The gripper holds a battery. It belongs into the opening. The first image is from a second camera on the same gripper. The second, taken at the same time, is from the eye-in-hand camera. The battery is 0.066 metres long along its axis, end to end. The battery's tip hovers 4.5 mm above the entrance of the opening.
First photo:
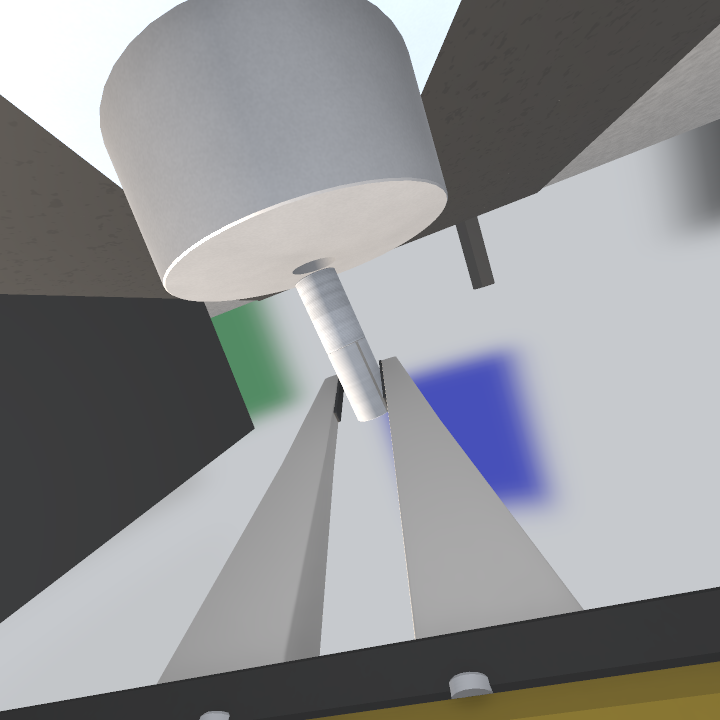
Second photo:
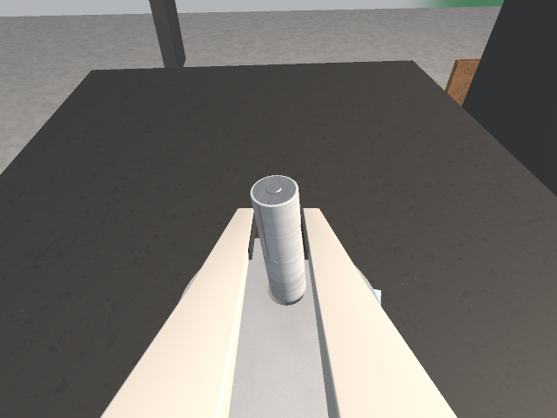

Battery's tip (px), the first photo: [314, 276]
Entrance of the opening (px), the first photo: [314, 266]
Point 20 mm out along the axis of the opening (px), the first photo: [329, 311]
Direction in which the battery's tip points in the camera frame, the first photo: [-0.41, -0.90, -0.12]
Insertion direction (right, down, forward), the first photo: [-0.32, -0.94, -0.14]
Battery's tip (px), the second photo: [288, 286]
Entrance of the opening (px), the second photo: [286, 288]
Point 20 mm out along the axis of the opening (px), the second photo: [286, 265]
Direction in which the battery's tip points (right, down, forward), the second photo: [0.10, 0.72, 0.69]
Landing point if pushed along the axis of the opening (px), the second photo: [288, 291]
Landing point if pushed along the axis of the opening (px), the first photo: [311, 266]
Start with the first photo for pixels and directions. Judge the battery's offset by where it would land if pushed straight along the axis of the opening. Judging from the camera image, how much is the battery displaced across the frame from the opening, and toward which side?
1.3 mm toward the left
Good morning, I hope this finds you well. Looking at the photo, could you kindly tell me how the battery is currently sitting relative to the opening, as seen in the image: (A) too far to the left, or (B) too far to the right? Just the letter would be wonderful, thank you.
A
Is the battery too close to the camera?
Yes.
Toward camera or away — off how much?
1.4 mm toward the camera.
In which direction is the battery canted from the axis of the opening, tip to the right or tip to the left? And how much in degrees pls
6° left
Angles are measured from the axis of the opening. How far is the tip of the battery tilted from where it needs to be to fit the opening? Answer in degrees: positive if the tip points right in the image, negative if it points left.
-6°
